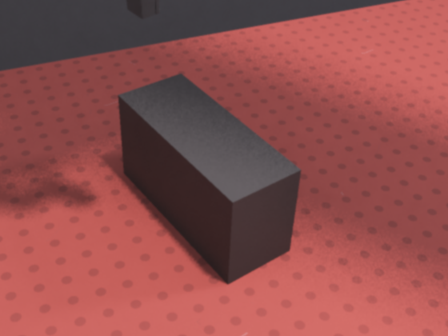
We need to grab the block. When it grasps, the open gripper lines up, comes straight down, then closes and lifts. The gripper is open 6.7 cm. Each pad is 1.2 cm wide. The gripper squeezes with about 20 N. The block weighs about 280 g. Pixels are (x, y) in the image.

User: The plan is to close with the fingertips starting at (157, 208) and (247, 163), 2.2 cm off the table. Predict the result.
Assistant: It's held firmly, and lifts cleanly.
